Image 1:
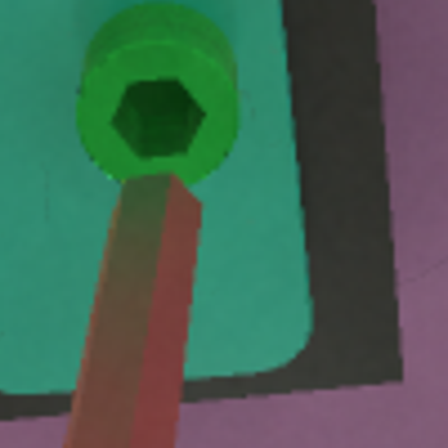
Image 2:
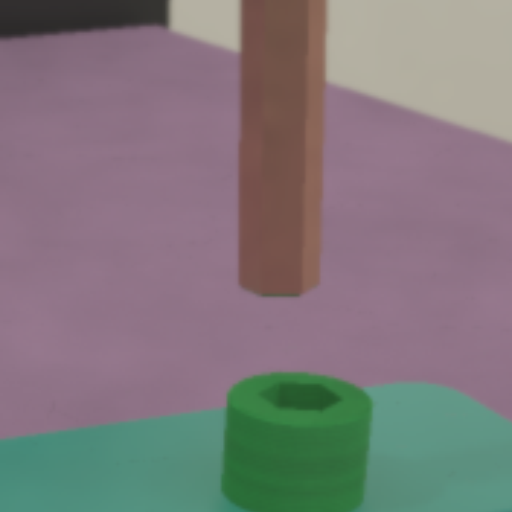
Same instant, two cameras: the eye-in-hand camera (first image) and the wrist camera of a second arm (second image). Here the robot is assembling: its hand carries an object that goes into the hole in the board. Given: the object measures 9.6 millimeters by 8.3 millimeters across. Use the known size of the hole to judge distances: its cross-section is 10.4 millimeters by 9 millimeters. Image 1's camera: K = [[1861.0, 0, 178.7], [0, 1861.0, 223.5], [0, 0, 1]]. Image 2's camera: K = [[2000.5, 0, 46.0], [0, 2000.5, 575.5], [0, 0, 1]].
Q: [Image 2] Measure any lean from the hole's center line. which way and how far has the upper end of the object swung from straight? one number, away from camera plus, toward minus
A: +2°
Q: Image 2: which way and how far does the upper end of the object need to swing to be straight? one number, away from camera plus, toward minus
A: -2°
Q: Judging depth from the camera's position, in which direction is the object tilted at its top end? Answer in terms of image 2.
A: Away from the camera's position
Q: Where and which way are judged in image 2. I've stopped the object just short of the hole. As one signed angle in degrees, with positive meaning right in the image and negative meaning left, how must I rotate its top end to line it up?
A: 3°
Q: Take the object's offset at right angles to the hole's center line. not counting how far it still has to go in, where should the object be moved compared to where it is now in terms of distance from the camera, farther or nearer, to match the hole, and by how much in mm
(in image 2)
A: farther, 1.8 mm
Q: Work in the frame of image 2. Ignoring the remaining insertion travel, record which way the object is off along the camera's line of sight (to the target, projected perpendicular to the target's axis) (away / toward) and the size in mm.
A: Toward, 1.8 mm
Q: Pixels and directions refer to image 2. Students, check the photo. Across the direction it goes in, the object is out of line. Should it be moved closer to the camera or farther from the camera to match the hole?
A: Farther
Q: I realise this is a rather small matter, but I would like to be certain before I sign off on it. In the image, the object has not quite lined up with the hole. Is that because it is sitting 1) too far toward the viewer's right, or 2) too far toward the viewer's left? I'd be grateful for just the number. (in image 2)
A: 2
